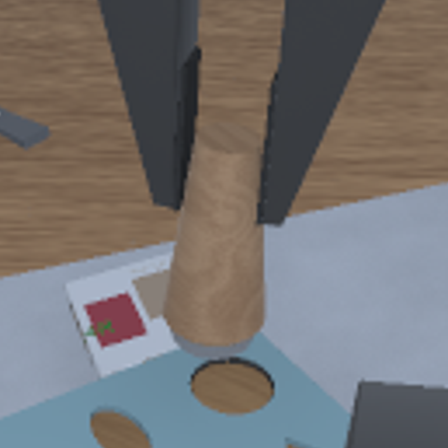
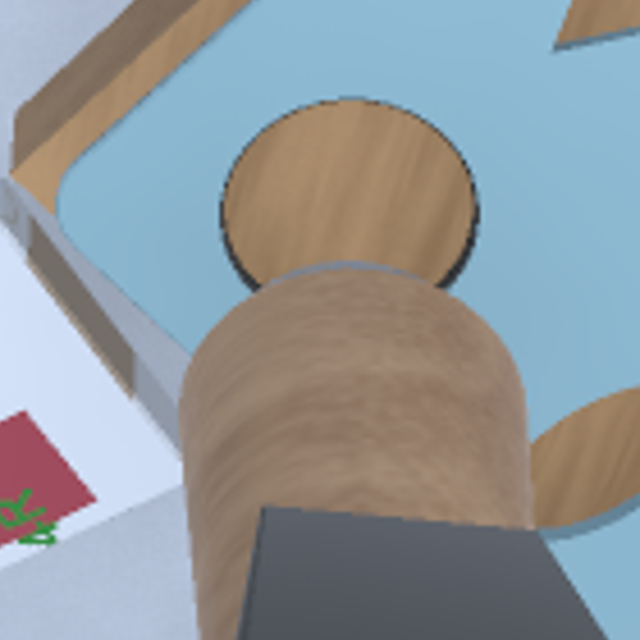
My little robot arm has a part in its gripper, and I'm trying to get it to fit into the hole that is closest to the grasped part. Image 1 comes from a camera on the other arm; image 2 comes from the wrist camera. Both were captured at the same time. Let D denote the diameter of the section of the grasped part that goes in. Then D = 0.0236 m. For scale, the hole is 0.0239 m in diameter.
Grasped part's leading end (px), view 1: (212, 333)
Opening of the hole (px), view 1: (232, 384)
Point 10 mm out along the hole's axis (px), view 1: (235, 357)
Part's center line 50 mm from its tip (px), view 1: (225, 178)
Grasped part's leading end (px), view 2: (346, 374)
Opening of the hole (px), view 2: (348, 218)
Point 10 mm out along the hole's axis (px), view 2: (352, 266)
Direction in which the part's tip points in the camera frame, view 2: [0.11, -0.38, 0.92]
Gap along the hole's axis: 17 mm
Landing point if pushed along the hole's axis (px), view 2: (339, 284)
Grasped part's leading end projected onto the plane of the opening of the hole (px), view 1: (208, 379)
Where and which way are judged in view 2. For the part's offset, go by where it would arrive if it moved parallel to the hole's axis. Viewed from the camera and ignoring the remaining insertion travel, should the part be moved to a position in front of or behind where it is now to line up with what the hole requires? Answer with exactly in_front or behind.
in_front
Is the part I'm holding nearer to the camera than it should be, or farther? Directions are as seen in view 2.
It's farther than it should be.
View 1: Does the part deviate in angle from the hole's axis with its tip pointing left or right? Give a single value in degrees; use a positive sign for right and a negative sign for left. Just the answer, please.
0.0
